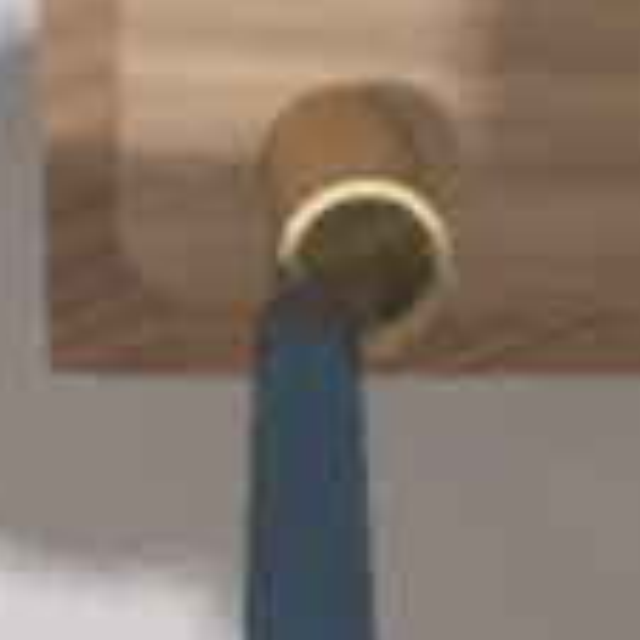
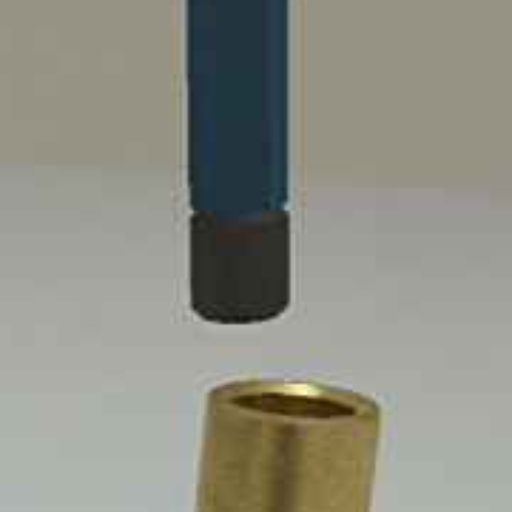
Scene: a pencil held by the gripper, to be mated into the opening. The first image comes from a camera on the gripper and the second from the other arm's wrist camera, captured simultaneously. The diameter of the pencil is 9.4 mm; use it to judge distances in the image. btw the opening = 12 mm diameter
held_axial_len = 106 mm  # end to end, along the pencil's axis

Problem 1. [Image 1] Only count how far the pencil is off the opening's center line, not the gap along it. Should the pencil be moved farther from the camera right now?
No

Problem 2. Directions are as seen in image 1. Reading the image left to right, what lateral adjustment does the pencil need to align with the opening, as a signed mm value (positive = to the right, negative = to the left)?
+6.2 mm

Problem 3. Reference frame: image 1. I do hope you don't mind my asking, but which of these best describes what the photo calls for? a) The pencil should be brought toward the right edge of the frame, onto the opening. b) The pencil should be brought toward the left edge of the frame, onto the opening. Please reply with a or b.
a

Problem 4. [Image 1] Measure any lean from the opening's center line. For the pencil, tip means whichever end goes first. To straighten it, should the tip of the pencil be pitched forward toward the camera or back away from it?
The tip should be pitched back away from the camera.

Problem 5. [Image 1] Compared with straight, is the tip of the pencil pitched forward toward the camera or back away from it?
The tip is pitched forward toward the camera.

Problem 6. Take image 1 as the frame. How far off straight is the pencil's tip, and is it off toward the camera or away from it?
5°, toward the camera

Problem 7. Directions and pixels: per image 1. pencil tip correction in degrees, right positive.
-4
